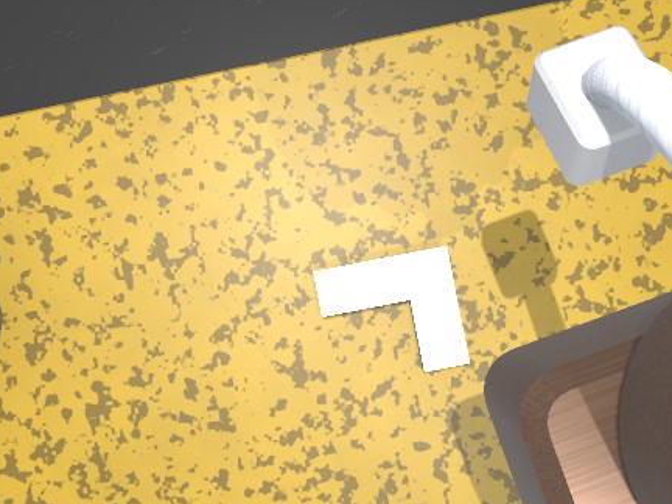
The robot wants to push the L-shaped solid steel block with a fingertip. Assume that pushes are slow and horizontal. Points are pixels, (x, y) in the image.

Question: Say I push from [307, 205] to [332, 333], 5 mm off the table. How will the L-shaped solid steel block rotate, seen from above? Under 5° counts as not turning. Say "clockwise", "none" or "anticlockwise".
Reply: anticlockwise
